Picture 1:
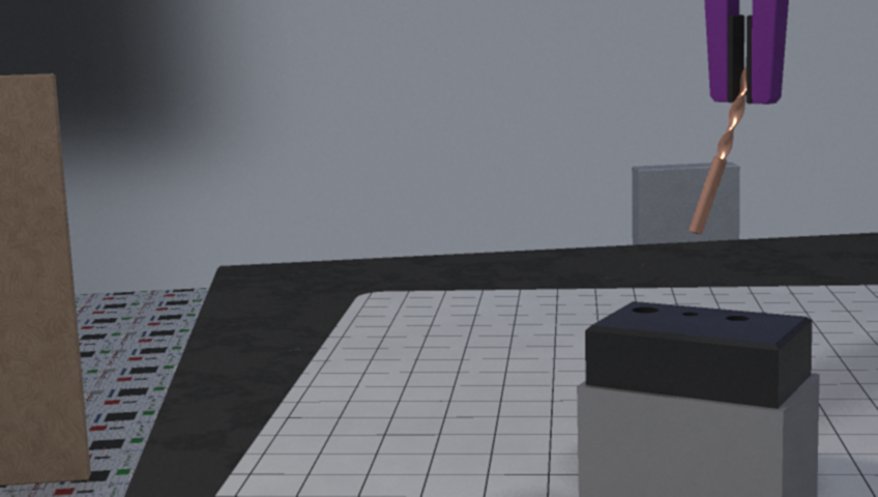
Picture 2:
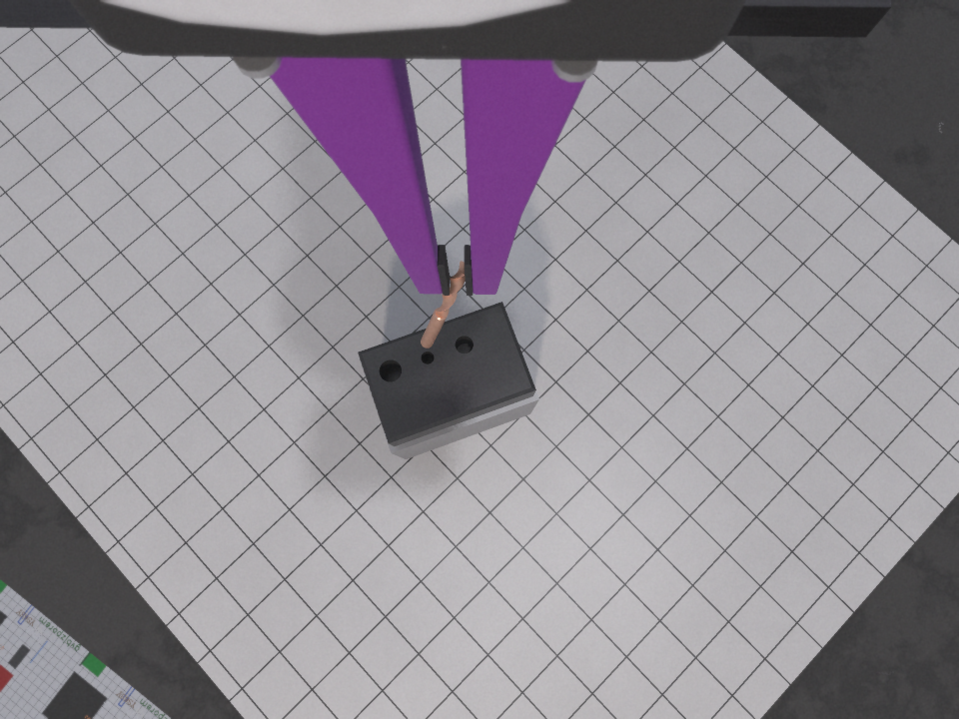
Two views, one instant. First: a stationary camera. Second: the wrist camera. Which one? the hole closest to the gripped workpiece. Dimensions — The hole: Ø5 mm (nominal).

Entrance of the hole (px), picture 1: [690, 314]
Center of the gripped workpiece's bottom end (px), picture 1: [695, 232]
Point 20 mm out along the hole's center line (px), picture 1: [690, 250]
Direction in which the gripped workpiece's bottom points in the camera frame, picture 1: [-0.27, 0.93, 0.26]
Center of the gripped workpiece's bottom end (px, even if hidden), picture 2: [426, 342]
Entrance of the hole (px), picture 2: [427, 357]
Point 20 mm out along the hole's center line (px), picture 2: [422, 346]
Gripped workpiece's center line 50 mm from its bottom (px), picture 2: [460, 273]
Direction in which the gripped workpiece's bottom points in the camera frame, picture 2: [-0.27, 0.35, 0.90]
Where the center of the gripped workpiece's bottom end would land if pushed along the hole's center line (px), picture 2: [432, 357]
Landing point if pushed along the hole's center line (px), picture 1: [695, 315]
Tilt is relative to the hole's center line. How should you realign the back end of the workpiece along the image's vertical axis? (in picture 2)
Tilt it down
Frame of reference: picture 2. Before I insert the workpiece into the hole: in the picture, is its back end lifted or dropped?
Lifted
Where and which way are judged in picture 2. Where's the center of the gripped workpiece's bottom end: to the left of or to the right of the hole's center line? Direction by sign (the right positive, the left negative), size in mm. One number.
2
